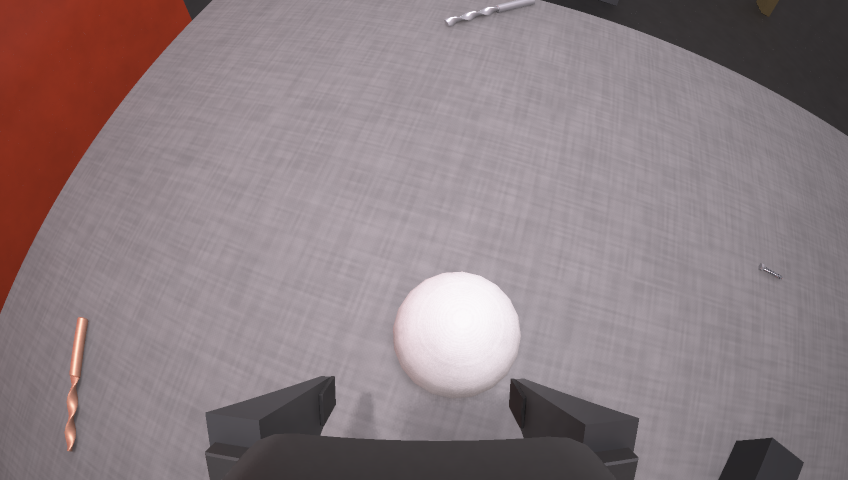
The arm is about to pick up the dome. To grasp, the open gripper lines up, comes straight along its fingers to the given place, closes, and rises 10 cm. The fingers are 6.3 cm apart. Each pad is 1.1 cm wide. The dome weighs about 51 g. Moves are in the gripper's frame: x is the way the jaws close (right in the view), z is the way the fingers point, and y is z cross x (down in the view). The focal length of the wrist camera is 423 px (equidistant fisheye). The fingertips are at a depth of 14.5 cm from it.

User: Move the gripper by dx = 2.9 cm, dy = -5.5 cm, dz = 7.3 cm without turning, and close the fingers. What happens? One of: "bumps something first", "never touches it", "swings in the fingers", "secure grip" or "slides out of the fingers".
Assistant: never touches it

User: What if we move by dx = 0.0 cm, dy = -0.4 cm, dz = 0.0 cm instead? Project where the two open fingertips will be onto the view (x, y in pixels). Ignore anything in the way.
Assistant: (335, 381) and (510, 383)

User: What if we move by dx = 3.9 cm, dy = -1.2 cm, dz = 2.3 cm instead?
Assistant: (442, 346) and (589, 342)

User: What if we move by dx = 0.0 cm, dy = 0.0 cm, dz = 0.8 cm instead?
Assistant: (339, 383) and (505, 385)
